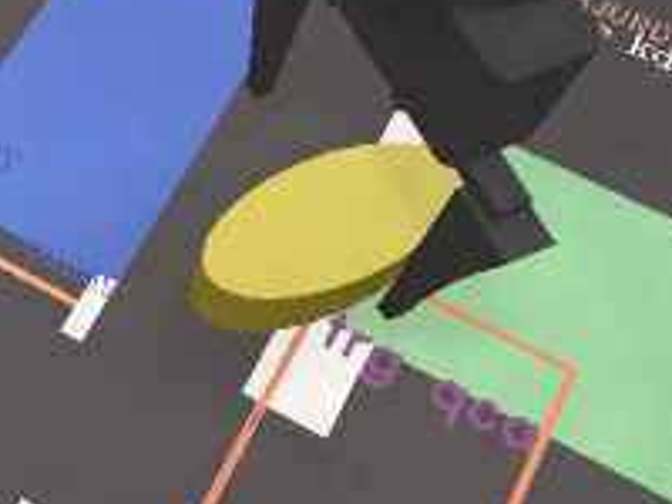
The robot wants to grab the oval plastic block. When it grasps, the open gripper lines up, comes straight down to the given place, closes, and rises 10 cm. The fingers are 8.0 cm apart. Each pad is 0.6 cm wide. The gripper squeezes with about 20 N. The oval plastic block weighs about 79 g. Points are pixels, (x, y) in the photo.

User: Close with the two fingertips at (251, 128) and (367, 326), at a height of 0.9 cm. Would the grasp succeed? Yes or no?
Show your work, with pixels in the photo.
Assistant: Way in: clear.
The fingers overlap it by 2.0 cm from their tips.
Width at the pads: 4.2 cm
Once gripped, the pads press on it head-on.
Weight: about 79 g
Center of mass: (322, 237), 0.0 cm horizontally from the middle of where it's gripped
The pads can hold that.
Answer: Yes
